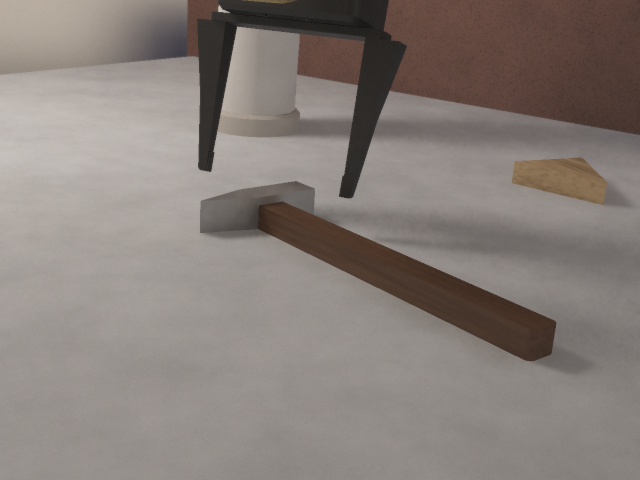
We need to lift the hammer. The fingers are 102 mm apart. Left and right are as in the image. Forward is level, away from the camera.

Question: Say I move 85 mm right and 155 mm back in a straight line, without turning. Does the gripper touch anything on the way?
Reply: No
